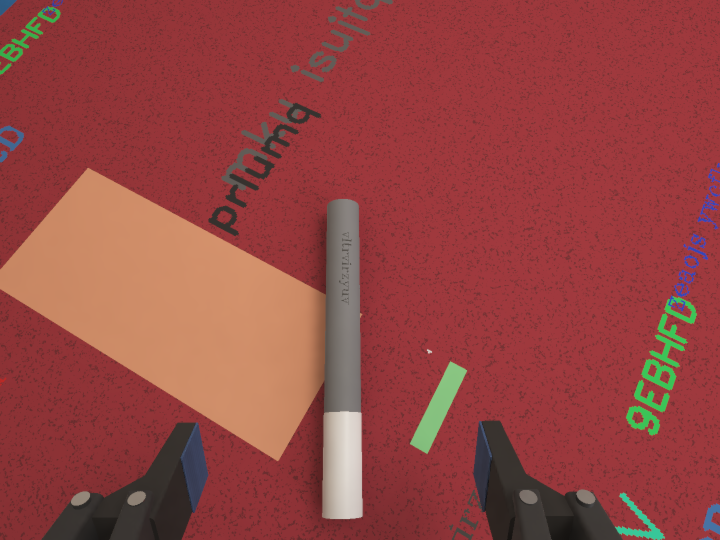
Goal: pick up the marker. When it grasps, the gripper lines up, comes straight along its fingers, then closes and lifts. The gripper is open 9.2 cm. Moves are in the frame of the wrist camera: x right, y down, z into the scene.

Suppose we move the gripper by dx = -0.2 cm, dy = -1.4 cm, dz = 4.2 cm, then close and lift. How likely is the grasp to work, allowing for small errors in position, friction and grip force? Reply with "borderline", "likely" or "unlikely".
likely

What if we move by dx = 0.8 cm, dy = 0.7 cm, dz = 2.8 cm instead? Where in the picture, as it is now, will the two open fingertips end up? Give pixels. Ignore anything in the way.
[247, 442] and [480, 440]

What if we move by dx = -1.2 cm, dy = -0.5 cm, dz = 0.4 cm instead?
[172, 429] and [438, 428]

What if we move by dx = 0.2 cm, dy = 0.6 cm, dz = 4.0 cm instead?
[238, 427] and [457, 426]

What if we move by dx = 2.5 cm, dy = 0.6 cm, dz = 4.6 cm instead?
[294, 423] and [507, 422]

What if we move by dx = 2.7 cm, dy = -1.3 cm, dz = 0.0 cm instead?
[281, 412] and [554, 410]

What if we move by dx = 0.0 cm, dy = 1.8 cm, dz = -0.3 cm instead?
[201, 507] and [477, 506]

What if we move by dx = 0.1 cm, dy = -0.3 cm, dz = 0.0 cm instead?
[206, 441] and [479, 440]
